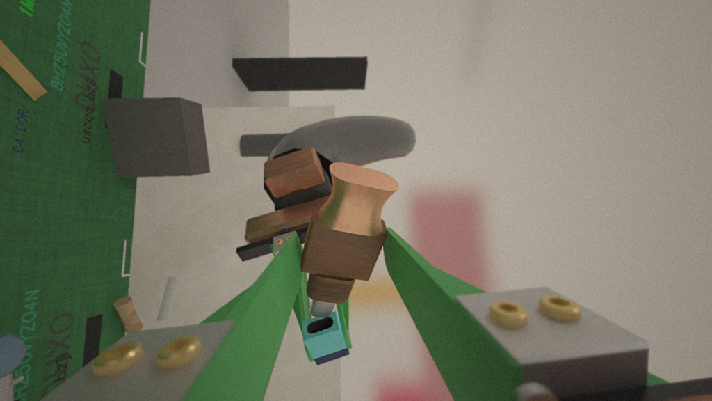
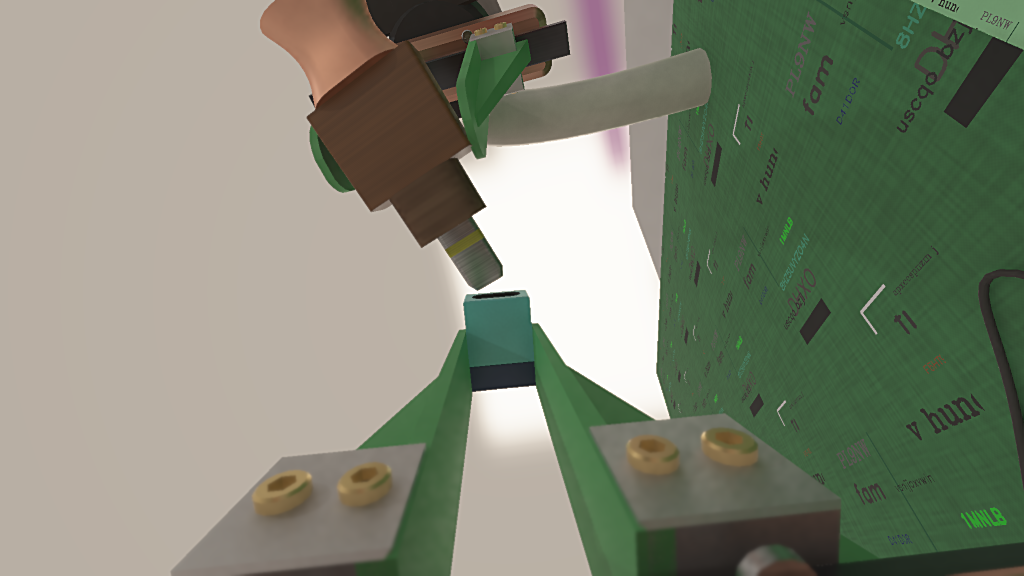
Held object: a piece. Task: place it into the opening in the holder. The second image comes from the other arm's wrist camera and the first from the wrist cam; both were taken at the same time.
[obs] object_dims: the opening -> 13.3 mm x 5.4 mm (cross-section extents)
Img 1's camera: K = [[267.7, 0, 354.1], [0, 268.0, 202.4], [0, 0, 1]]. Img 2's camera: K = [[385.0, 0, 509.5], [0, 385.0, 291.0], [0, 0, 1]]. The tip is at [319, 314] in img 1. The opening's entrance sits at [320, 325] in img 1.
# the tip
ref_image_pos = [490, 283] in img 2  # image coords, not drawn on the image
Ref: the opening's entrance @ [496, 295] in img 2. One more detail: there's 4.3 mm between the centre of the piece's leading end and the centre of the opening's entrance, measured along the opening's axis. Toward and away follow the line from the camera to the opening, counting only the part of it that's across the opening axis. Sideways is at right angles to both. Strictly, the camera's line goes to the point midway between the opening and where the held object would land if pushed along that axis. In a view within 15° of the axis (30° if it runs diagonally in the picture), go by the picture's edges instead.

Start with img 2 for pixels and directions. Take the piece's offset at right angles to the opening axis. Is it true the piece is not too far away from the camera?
Yes

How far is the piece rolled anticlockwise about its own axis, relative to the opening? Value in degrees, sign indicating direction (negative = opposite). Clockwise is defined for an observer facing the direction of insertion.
-8

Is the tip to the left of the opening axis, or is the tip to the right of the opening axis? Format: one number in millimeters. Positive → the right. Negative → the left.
-1.4

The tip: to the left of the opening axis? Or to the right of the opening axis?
left

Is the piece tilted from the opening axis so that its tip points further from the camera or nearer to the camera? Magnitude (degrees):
1° further
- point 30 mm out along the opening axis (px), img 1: [303, 289]
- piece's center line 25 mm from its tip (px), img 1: [330, 280]
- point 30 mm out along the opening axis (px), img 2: [487, 190]
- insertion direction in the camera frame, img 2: [0.08, 0.98, 0.20]
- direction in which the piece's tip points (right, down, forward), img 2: [0.52, 0.83, 0.21]
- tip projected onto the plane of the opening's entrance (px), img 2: [491, 297]
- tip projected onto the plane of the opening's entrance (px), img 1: [321, 319]
